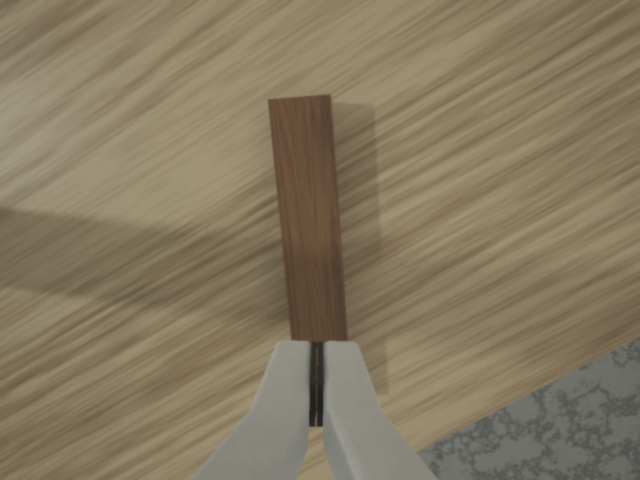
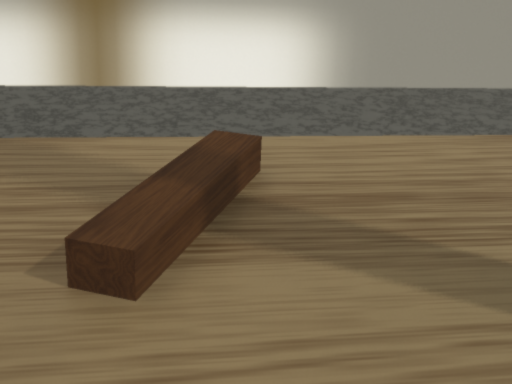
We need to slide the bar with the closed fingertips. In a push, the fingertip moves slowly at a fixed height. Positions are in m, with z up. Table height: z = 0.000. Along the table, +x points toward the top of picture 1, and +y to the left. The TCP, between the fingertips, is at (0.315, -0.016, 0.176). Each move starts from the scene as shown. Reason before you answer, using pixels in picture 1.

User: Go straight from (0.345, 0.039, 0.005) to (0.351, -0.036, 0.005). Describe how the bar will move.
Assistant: Center of mass: (313, 260)
Path: (238, 198) to (347, 190)
Looking along the push, its line passes 0.045 m left of the center of mass.
Pushing on the left turns it clockwise.
Answer: It slides, and turns clockwise by about 30° (seen from above).

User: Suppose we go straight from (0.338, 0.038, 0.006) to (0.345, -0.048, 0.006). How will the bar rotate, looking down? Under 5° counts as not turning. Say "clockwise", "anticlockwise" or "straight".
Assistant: Center of mass: (313, 260)
Path: (239, 209) to (365, 199)
Looking along the push, its line passes 0.038 m left of the center of mass.
Pushing on the left turns it clockwise.
Answer: clockwise
